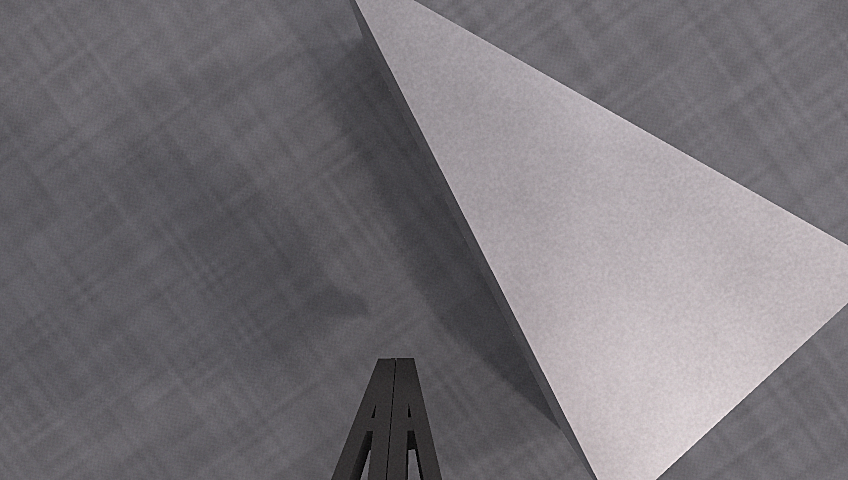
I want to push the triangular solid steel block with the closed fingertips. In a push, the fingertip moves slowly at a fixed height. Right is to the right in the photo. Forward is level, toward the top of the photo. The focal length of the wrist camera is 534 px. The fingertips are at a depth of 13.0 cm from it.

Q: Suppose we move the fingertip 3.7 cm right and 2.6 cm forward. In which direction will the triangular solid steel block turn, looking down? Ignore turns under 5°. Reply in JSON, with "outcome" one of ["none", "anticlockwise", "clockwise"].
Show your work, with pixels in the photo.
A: The push goes from (396, 365) to (549, 258).
In the photo, it goes mostly right.
The center of mass is at (579, 243). Projected to the push's height, it's at (574, 243).
The push's line passes through the center of mass.
Pushing right, through the center of mass, slides it with almost no turn.
Answer: {"outcome": "none"}
